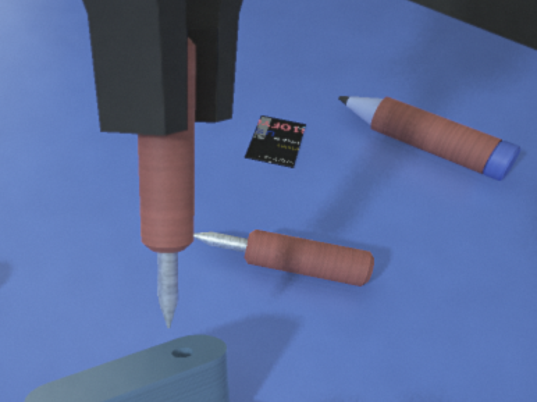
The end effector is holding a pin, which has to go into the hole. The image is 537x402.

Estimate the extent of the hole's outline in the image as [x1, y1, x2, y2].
[171, 347, 193, 357]
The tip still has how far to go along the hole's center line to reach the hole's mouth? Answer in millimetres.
8.8 mm
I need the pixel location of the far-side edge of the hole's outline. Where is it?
(182, 347)
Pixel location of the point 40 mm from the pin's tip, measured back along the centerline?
(166, 174)
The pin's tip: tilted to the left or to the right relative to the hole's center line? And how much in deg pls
left, 4.7°
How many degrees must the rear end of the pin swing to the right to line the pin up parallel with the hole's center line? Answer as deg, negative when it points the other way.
-4.7
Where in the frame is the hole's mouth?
(182, 352)
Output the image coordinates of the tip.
(168, 327)
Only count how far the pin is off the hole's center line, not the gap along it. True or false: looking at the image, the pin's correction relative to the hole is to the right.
True
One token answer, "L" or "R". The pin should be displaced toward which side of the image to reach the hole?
R
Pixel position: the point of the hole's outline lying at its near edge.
(183, 357)
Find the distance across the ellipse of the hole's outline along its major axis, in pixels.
22 px
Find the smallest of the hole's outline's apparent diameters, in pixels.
10 px
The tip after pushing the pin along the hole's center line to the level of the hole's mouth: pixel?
(171, 356)
